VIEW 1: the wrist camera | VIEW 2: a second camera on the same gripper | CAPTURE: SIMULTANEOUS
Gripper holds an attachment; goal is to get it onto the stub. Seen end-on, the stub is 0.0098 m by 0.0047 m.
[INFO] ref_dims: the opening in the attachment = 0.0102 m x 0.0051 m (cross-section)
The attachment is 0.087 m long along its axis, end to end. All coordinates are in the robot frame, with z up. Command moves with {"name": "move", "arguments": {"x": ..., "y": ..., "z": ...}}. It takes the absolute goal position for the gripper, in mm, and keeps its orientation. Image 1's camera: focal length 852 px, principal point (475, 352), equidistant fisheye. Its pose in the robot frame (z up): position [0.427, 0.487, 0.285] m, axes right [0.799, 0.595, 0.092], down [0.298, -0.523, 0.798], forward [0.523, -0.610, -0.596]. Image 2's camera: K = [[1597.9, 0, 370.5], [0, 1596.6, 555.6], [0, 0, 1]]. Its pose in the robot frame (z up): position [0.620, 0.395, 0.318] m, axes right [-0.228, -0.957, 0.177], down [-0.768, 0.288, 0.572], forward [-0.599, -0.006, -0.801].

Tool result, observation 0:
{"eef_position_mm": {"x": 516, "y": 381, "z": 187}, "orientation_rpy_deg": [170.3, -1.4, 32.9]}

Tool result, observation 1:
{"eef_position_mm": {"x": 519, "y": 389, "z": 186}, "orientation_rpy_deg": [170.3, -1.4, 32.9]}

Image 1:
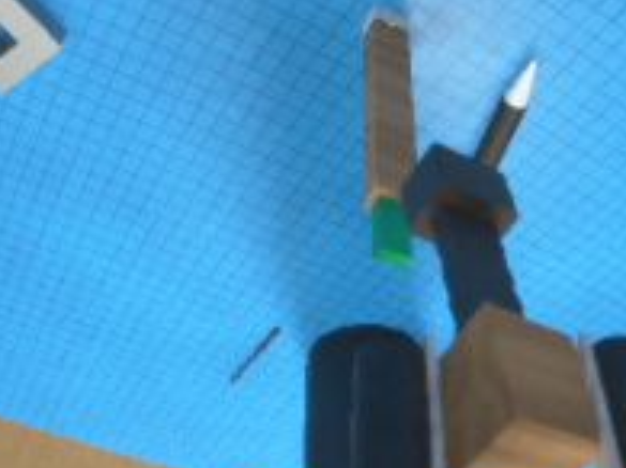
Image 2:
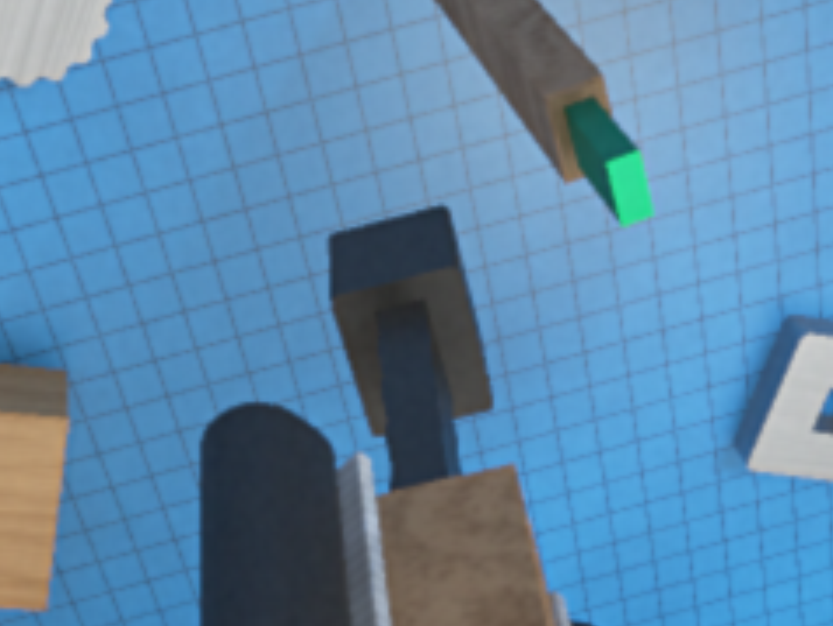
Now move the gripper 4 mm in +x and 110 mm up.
{"name": "move", "arguments": {"x": 523, "y": 389, "z": 296}}

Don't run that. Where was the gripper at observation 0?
{"x": 516, "y": 381, "z": 187}
